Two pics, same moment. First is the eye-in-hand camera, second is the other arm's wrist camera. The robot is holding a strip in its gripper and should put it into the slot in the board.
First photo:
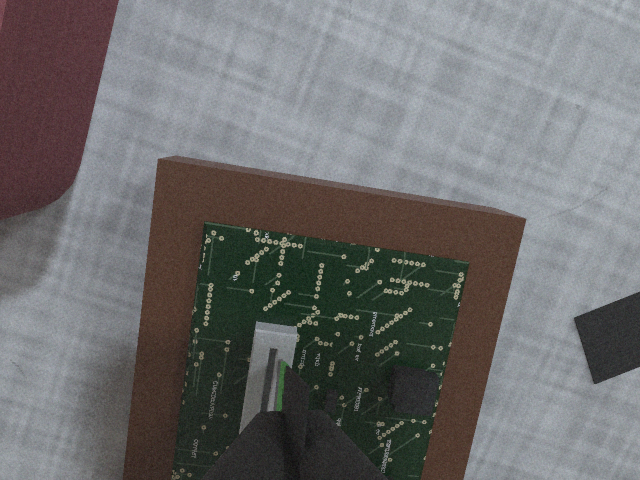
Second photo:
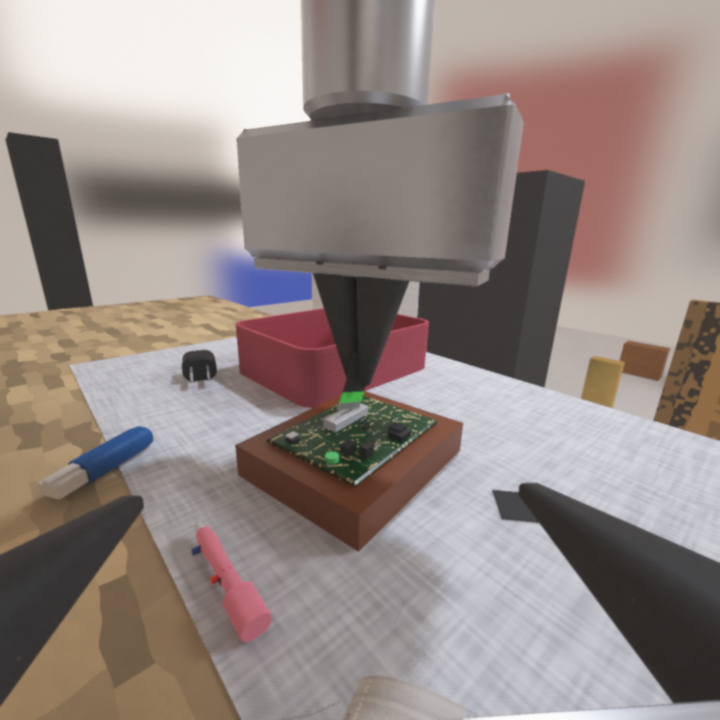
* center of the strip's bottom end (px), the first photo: [275, 409]
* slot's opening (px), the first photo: [266, 395]
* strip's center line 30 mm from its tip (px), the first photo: [299, 453]
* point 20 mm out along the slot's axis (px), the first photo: [261, 450]
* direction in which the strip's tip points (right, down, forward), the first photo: [-0.20, 0.09, 0.97]
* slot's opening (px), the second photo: [346, 412]
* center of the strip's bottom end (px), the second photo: [348, 408]
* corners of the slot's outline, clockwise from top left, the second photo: [333, 418], [357, 405], [359, 406], [335, 419]
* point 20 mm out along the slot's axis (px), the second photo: [347, 379]
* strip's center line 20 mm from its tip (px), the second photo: [358, 375]
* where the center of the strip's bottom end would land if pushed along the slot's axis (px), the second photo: [348, 413]
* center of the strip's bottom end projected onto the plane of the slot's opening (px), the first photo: [275, 401]
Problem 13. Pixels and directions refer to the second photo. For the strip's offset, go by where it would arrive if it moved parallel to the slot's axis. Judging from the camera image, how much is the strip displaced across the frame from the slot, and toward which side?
1.1 mm toward the right
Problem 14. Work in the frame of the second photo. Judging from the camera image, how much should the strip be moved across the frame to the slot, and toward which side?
1.1 mm toward the left
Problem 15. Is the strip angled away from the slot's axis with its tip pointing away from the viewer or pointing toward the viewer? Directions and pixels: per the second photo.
toward
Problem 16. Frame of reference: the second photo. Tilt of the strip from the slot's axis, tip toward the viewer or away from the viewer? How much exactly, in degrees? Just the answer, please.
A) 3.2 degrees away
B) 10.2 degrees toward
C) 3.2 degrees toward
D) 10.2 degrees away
B
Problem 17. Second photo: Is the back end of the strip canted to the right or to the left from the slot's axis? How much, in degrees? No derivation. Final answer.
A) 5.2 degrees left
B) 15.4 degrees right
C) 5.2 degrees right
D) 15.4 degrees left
B
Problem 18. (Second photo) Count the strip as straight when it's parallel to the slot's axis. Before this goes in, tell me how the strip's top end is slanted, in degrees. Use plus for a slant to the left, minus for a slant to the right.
-15.4°
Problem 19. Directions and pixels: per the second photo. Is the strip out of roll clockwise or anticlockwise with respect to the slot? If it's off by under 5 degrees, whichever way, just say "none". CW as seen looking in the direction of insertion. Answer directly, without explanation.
none
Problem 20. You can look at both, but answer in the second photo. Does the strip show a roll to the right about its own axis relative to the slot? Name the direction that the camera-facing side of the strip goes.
yes
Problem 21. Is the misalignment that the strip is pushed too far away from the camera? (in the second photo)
No
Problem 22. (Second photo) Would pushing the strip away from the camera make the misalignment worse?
No
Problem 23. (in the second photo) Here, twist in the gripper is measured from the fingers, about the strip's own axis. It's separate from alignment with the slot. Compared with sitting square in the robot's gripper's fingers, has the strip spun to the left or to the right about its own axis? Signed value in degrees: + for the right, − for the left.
-6.4
